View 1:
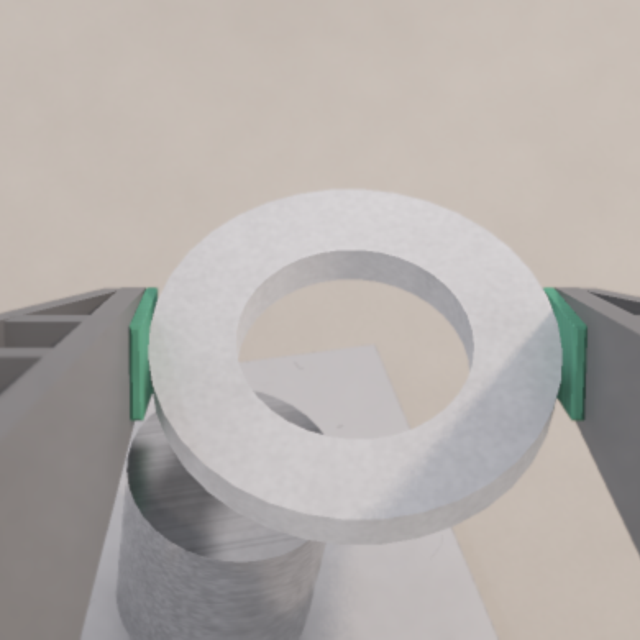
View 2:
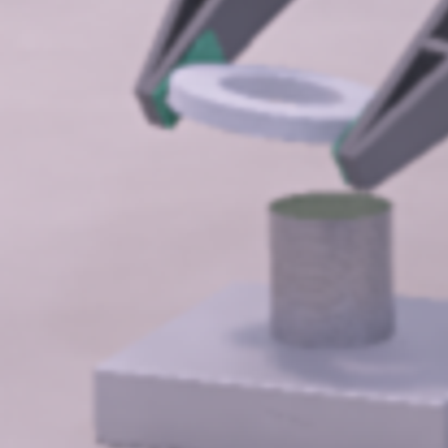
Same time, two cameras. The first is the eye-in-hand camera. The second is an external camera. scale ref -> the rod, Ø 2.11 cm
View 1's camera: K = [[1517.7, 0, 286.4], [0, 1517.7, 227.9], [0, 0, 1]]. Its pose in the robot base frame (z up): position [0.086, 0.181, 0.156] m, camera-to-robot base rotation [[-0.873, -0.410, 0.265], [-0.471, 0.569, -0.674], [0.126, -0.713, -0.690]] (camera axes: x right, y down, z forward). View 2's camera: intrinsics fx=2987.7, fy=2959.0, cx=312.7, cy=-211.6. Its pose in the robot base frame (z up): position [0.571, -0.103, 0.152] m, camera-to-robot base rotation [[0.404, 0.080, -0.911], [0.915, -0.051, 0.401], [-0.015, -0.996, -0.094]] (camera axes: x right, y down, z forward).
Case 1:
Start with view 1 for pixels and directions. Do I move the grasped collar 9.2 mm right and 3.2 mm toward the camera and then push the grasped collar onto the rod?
No. That move goes the wrong way. Tilt the grasped collar's rear end 6° right and 5° away from the camera, pivoting on its lower end. Shift the grasped collar 9.2 mm left and 3.2 mm toward the camera. Then slide it straight on.
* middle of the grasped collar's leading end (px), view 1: [353, 368]
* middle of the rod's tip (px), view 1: [234, 470]
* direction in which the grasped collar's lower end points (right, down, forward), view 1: [0.00, 0.67, 0.75]
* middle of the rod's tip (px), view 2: [330, 205]
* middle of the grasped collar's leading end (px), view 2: [278, 115]
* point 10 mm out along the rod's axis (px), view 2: [329, 147]
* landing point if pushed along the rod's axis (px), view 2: [279, 200]
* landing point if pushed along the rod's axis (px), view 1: [330, 464]
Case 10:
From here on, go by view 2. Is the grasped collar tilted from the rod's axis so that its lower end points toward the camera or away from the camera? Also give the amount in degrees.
away, 1°
